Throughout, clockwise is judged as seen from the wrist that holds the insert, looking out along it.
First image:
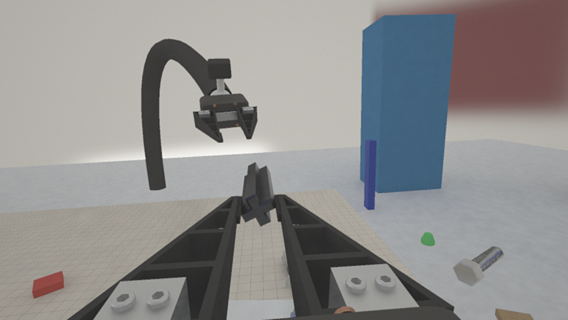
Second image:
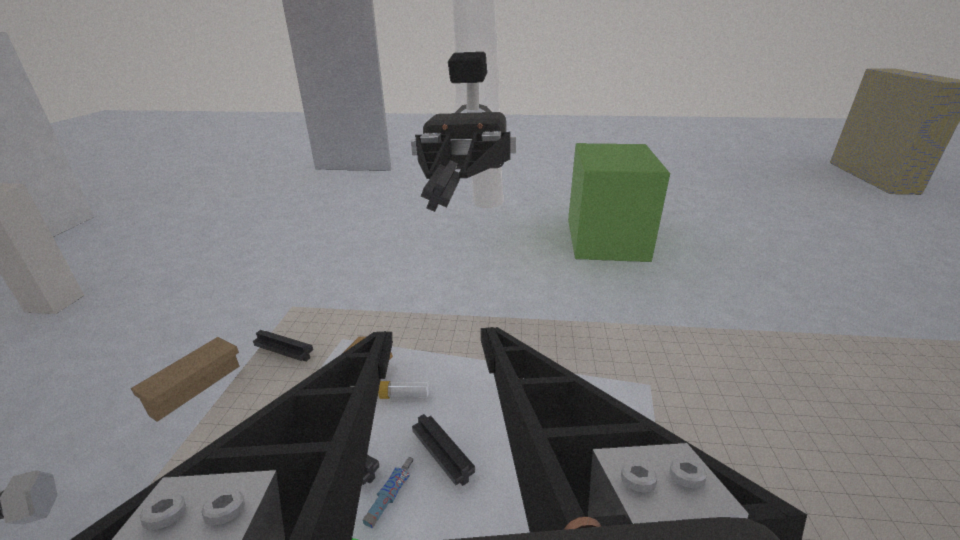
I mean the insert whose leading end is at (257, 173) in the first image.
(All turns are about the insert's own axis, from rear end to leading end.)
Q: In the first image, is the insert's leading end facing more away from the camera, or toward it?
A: away
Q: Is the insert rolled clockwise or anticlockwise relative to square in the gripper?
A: anticlockwise
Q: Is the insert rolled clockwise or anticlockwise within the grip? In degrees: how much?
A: anticlockwise, 25 degrees
